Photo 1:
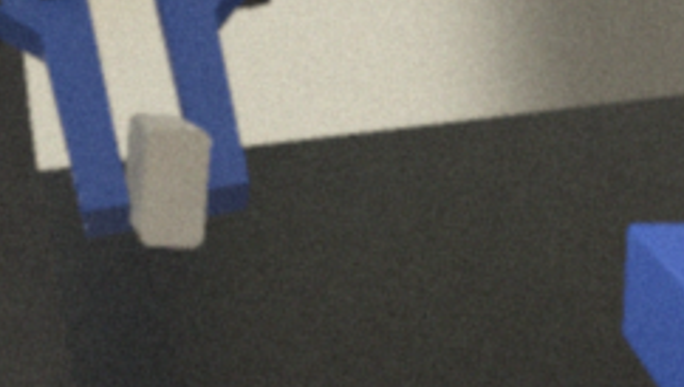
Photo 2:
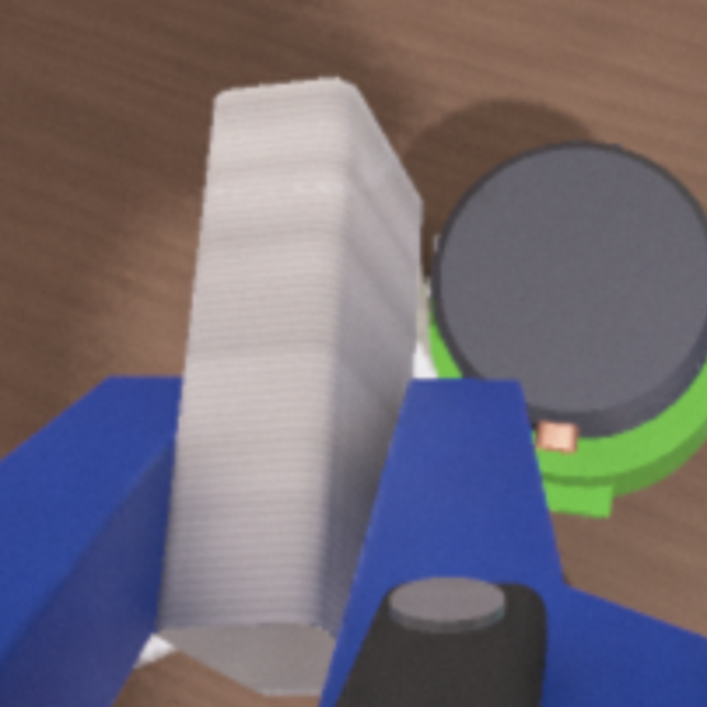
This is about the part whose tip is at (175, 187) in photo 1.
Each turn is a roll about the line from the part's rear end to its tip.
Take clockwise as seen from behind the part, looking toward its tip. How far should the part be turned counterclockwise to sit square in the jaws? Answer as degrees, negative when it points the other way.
-13
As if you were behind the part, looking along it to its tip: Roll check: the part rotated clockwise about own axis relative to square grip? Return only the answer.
No
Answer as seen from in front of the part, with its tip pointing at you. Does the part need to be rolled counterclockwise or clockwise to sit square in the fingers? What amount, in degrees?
13° counterclockwise
